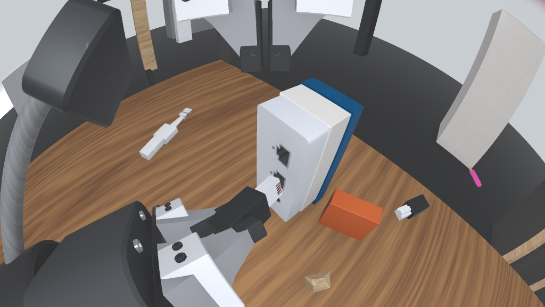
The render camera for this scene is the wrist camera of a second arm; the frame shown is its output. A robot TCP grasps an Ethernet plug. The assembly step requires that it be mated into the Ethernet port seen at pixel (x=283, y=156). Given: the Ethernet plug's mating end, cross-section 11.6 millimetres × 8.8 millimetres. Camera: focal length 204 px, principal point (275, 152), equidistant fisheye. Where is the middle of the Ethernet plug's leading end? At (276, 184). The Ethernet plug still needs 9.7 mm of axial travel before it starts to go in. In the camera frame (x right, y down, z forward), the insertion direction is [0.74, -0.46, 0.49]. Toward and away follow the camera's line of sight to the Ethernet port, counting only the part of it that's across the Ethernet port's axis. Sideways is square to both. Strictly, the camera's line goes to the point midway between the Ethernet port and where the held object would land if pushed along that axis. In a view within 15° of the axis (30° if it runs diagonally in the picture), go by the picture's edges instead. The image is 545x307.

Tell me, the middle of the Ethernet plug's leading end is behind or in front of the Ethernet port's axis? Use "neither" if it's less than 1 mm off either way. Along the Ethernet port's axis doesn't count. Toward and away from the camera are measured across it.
Behind
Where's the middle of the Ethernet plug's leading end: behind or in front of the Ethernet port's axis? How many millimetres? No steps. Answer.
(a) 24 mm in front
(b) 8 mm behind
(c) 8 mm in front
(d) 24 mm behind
b
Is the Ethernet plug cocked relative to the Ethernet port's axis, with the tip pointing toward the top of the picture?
Yes
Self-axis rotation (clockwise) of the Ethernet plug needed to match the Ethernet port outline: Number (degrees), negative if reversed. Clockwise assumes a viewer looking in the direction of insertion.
21
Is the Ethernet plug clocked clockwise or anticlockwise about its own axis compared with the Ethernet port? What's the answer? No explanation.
Anticlockwise
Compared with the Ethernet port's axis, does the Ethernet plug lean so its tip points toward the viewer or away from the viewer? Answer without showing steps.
Away
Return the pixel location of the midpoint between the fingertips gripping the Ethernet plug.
(247, 215)
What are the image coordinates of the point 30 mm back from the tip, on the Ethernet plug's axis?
(240, 219)
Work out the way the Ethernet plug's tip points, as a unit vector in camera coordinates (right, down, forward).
[0.60, -0.50, 0.63]
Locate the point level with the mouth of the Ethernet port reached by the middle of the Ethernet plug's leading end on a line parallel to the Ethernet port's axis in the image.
(288, 175)
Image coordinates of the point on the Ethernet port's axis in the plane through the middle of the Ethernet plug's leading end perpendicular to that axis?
(270, 164)
